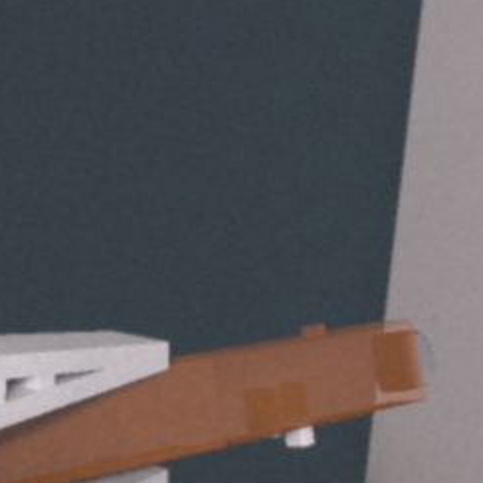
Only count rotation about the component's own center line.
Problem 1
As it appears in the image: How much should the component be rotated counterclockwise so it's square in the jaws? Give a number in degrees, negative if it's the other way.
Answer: -14
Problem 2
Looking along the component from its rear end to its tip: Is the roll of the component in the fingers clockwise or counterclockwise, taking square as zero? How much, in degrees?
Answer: Counterclockwise, 14°
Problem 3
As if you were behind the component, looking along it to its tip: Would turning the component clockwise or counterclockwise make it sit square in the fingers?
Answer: Clockwise
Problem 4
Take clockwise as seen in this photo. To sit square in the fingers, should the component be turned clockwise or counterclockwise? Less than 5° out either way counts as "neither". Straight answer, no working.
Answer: Clockwise
